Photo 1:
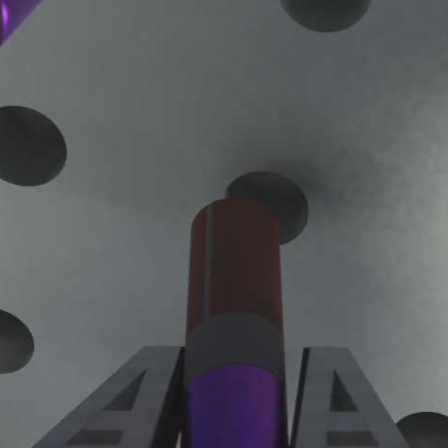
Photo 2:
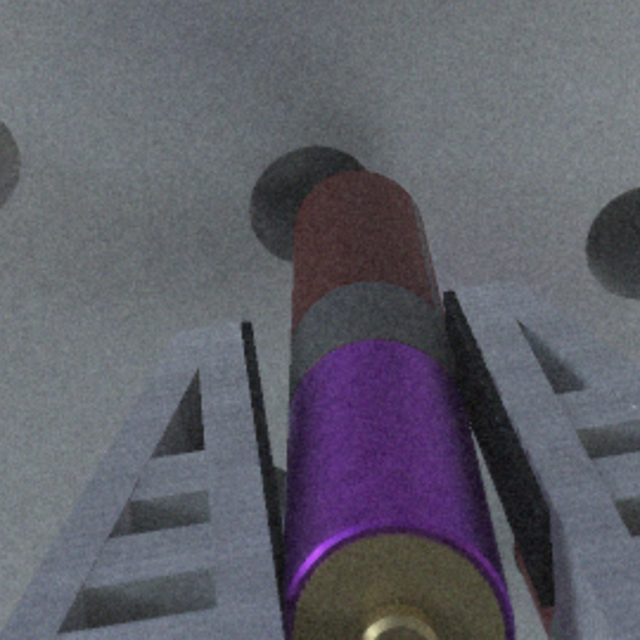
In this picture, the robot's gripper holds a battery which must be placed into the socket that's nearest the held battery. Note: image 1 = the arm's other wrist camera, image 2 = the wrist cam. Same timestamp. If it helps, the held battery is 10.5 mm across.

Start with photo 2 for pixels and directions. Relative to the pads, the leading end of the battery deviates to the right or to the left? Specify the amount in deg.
right, 7°
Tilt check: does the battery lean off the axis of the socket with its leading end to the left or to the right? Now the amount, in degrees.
right, 6°
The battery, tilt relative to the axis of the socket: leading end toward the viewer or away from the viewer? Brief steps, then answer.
If it were straight, the battery would be seen about 32° from end-on
It's seen about 23° from end-on
Its rear end leans 32 - 23 = 9° toward the viewer, so its leading end points away from the viewer
Final answer: away
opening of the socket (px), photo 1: [265, 209]
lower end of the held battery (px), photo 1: [235, 229]
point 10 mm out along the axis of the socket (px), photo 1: [254, 251]
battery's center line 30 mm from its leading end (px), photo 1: [235, 418]
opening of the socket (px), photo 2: [313, 206]
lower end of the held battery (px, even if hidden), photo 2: [358, 232]
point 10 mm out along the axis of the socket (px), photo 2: [333, 273]
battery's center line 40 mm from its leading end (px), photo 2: [392, 576]
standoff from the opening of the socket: 5.0 mm
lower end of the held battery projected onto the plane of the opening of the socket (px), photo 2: [347, 200]
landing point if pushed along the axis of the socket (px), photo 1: [241, 209]
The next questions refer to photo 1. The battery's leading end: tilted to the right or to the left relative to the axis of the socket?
left
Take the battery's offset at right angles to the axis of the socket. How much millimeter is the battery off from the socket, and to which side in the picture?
2.8 mm to the left
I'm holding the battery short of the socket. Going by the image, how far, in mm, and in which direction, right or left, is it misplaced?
2.8 mm, left
